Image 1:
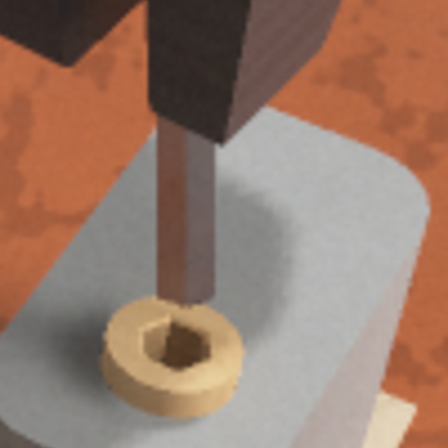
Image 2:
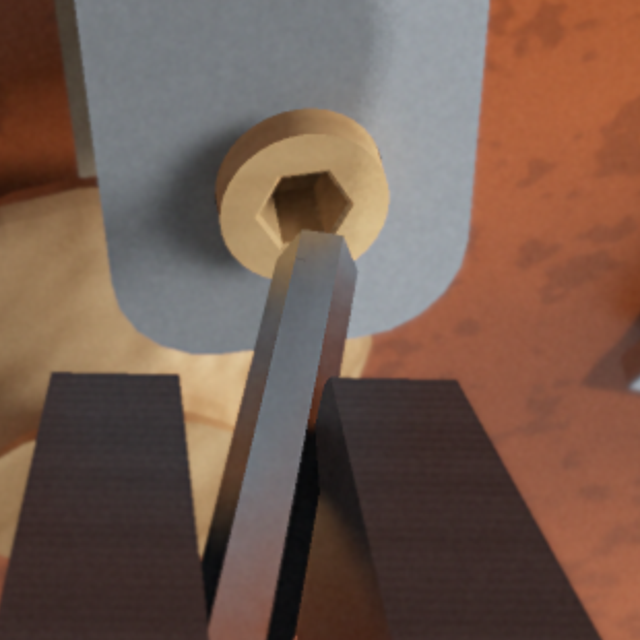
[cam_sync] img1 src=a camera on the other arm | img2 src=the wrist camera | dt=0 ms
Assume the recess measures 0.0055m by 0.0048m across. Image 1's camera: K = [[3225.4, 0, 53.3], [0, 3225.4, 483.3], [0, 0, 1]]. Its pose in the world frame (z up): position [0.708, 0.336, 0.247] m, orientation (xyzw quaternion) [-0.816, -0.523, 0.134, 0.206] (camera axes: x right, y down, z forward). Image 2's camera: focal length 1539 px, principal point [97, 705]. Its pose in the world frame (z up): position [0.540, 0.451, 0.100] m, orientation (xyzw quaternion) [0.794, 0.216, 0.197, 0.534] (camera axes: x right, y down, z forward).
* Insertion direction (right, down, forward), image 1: [-0.13, 0.69, 0.71]
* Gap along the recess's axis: 5.2 mm
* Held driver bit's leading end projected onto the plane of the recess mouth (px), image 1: [175, 344]
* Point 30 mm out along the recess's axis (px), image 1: [243, 27]
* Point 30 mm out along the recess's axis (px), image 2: [384, 563]
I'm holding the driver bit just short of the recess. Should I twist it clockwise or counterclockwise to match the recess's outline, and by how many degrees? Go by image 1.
Counterclockwise, 9 degrees.
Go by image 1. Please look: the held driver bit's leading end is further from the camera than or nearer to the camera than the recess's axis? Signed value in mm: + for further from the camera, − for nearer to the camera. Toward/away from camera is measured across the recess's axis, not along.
-0.1
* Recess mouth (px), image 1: [174, 343]
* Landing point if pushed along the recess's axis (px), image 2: [306, 211]
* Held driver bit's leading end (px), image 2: [317, 262]
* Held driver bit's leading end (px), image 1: [186, 293]
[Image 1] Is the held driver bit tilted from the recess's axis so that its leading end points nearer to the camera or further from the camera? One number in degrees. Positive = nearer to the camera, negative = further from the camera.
12
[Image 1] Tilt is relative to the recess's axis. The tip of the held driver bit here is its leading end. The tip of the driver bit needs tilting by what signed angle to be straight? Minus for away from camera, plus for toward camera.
-12°
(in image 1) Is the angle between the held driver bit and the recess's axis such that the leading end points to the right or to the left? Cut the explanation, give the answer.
Right
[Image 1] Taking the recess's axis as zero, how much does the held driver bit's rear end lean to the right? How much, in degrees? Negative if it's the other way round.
-11
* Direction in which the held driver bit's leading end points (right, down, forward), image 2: [0.20, -0.68, 0.70]
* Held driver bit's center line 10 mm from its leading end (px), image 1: [186, 172]
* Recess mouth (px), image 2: [304, 210]
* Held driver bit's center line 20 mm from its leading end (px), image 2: [277, 453]
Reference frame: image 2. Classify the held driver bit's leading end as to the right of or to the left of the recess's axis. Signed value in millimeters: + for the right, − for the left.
0.1
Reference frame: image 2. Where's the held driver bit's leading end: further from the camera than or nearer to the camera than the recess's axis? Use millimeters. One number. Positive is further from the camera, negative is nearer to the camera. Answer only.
0.1
